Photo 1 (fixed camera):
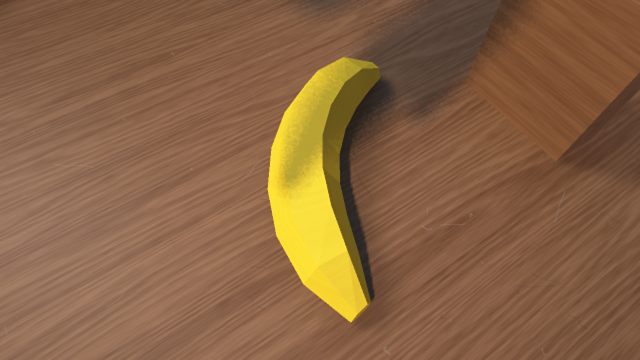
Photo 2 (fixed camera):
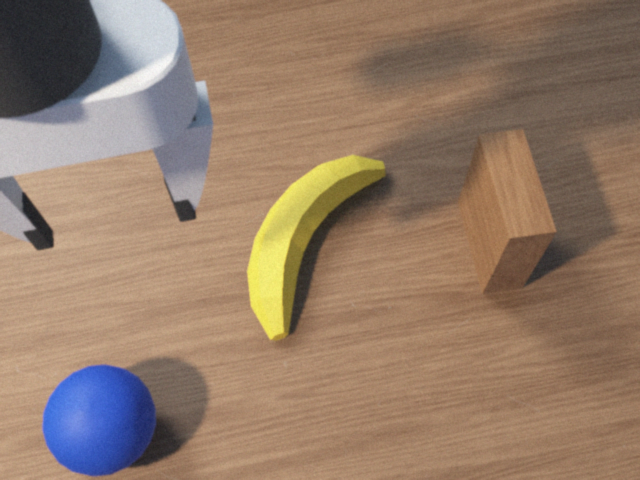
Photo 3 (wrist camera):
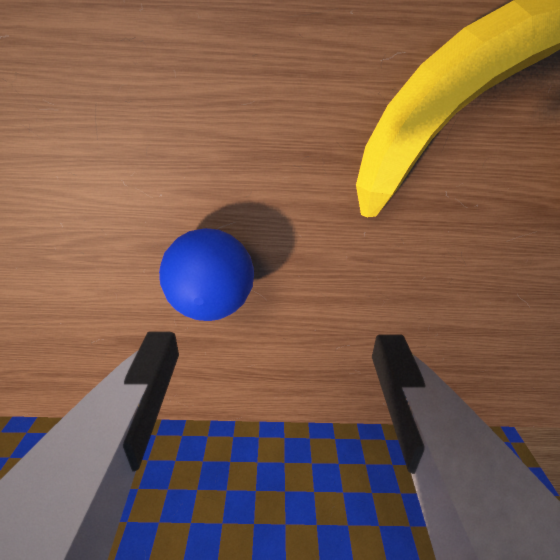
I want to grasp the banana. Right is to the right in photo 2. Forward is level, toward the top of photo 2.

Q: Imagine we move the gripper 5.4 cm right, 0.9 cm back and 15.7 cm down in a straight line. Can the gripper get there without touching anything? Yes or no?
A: No
